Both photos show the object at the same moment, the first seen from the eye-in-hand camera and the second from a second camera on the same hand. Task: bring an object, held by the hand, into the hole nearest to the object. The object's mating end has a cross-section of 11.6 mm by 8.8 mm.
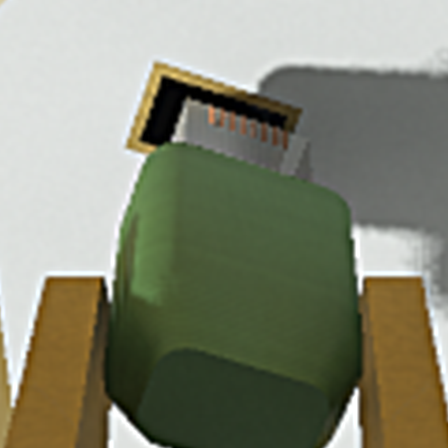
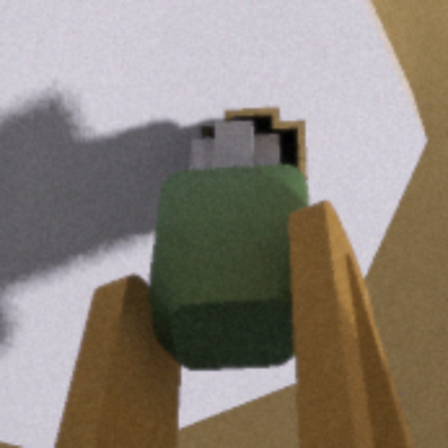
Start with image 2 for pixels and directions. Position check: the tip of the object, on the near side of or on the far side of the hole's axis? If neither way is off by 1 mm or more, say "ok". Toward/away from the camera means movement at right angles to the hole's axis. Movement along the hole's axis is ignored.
ok
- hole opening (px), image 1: (213, 128)
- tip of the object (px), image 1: (236, 149)
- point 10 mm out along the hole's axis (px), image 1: (210, 176)
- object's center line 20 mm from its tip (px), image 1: (234, 254)
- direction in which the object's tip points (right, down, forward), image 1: [0.00, -0.54, 0.84]
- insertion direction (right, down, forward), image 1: [0.00, -0.53, 0.85]
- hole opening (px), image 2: (254, 153)
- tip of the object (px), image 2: (237, 157)
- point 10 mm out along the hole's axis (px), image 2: (255, 186)
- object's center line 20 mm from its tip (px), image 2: (235, 228)
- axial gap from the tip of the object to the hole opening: 0.0018 m
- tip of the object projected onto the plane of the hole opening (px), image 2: (237, 152)
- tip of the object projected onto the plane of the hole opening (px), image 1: (236, 140)
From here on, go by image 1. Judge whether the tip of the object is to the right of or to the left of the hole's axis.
right
